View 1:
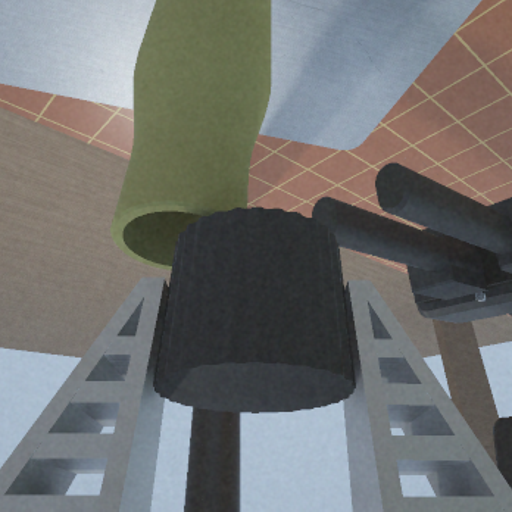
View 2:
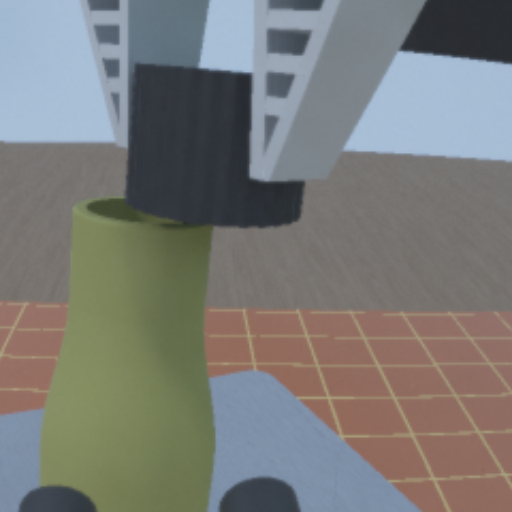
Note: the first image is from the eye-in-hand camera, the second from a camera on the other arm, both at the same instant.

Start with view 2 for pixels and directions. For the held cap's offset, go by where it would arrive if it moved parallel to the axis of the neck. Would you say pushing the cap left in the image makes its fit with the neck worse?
No
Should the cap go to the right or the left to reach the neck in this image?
The left
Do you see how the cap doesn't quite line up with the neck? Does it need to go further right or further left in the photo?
It needs to go further left.
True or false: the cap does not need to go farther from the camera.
False
